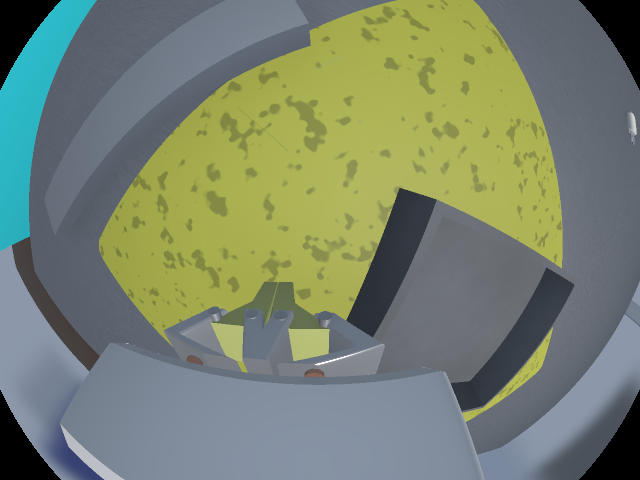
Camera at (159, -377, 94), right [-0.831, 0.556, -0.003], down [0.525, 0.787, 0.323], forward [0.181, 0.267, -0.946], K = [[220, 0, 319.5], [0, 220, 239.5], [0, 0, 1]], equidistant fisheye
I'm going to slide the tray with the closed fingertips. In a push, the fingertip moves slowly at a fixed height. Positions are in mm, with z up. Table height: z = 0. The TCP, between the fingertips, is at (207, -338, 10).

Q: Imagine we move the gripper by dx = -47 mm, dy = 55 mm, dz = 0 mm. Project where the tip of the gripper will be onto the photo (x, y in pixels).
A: (414, 328)

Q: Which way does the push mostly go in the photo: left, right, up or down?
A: right

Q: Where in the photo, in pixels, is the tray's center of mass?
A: (462, 335)

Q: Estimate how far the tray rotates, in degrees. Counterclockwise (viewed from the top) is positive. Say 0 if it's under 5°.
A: 0

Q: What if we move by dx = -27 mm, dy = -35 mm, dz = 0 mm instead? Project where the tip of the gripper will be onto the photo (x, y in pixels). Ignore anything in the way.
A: (281, 207)

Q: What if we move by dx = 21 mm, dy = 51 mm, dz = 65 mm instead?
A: (303, 475)

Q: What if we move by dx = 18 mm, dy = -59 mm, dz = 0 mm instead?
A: (177, 223)
